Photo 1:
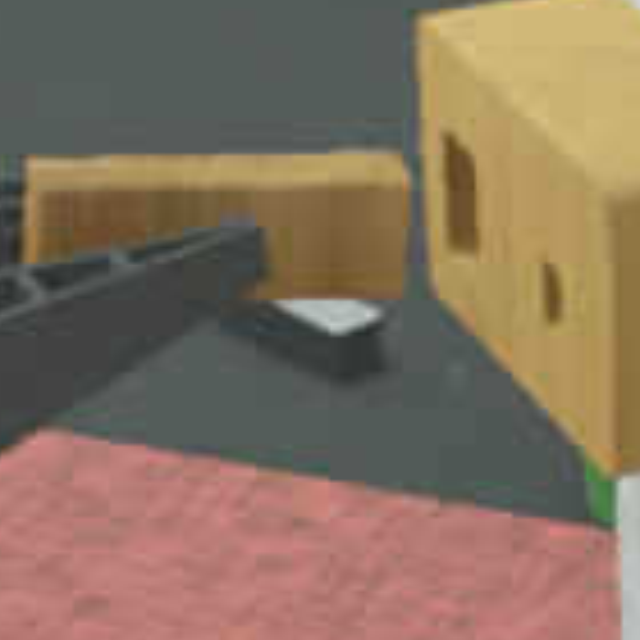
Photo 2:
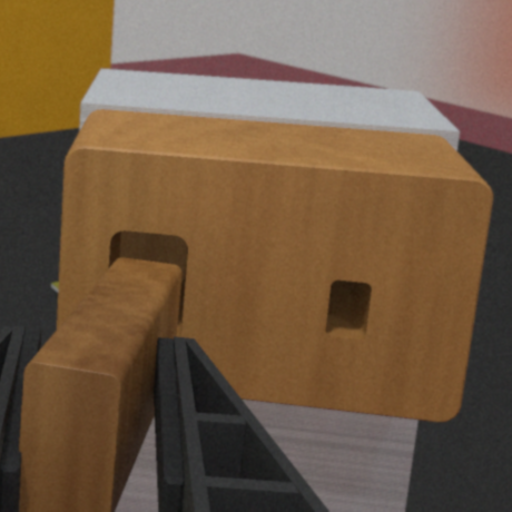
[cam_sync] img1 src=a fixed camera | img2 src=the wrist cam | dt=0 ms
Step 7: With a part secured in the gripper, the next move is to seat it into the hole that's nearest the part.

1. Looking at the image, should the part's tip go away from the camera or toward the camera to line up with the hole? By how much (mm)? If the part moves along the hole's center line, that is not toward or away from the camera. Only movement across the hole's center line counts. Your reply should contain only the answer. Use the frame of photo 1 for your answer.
0 mm
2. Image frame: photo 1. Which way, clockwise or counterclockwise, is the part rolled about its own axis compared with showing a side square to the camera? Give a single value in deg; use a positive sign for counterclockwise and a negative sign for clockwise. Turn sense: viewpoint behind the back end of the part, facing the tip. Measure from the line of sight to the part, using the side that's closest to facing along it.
-23
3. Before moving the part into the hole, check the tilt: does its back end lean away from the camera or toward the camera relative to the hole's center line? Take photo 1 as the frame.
Away
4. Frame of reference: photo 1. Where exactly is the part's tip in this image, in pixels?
[397, 224]
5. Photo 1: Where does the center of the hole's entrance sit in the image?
[461, 207]
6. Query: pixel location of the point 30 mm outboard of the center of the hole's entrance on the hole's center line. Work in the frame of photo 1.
[257, 247]
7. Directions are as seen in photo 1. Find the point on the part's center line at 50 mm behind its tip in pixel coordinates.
[38, 233]
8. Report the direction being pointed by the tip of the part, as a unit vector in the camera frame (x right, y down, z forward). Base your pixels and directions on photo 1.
[0.95, -0.02, 0.30]
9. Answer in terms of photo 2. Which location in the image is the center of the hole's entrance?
[145, 289]
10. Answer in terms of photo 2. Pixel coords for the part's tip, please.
[143, 315]
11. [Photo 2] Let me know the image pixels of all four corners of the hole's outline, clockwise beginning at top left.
[110, 229], [189, 236], [180, 348], [104, 339]
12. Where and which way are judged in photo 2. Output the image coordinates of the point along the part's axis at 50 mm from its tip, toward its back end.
[68, 443]
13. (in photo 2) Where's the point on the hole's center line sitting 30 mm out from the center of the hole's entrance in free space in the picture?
[132, 373]
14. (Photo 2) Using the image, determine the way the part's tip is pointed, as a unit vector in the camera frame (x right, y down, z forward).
[0.26, -0.09, 0.96]
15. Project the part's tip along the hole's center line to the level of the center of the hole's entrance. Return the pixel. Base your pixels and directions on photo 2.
[147, 292]
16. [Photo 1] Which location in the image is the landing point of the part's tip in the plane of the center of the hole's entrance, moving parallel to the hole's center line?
[462, 212]
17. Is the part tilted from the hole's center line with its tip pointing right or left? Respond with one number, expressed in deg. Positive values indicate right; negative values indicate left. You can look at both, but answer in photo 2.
7
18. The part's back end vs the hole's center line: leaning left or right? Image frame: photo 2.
Left
